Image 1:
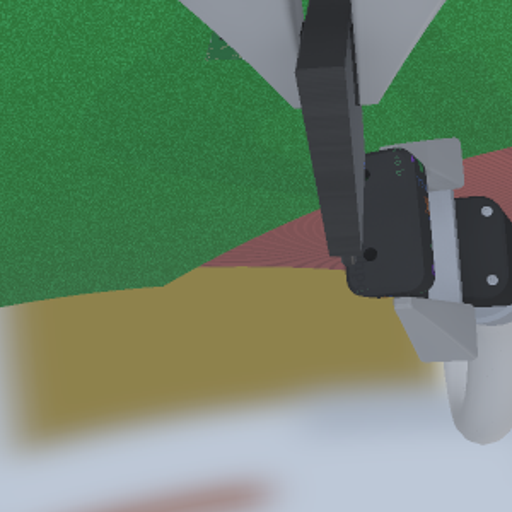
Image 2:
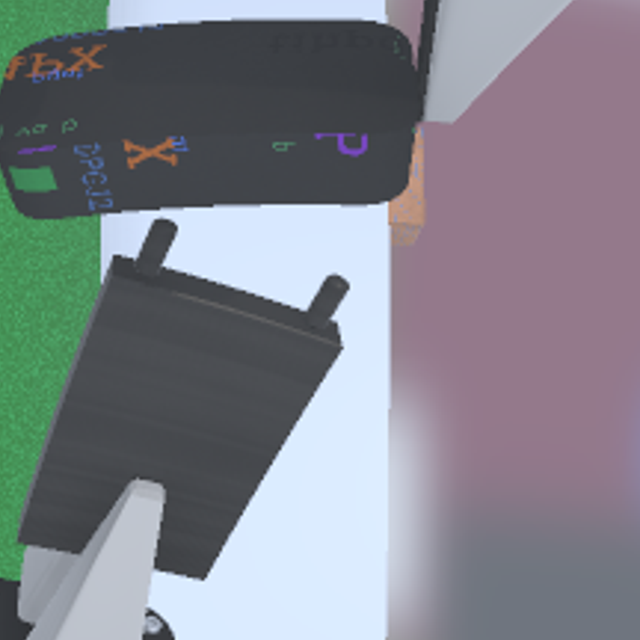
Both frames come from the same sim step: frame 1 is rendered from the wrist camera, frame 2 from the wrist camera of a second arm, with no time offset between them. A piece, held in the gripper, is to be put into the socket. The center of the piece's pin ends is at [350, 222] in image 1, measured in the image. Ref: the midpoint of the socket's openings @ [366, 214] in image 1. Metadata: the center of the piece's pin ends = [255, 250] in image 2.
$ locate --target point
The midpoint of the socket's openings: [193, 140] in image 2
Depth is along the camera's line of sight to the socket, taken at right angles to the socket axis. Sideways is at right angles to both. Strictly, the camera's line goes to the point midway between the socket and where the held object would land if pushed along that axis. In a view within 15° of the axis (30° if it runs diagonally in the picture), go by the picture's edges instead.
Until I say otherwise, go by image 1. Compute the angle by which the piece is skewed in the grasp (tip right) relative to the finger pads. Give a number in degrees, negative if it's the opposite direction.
0

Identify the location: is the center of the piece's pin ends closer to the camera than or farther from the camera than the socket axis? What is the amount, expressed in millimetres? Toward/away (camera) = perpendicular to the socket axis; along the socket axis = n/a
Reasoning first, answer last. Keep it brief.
Image 1: tip at [350, 222], socket at [366, 214]
Image 2: tip at [255, 250], socket at [193, 140]
Let g be the gap along the axis, d the offset away from image 1's camera, and s the offset downward in image 1
s ≈ 4.9 mm
In image 1 it looks 3.1 mm out along the axis: 0.43 g + 0.9 d - 0.03 s = 3.1
In image 2 it looks 20.4 mm out along the axis: 0.76 g - 0.58 d - 0.28 s = 20.4
Solving: g = 23.0 mm, d = -7.4 mm
Answer: Closer, 7.4 mm

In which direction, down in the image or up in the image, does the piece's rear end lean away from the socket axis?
Up

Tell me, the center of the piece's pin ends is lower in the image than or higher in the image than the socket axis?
Lower

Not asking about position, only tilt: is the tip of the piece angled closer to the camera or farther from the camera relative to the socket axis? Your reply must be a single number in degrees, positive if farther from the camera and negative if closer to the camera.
4
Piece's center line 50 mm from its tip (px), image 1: [336, 104]
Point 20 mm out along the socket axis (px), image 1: [341, 203]
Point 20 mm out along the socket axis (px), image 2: [205, 226]
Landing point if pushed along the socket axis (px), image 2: [249, 152]
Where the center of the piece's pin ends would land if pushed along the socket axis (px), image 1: [378, 233]
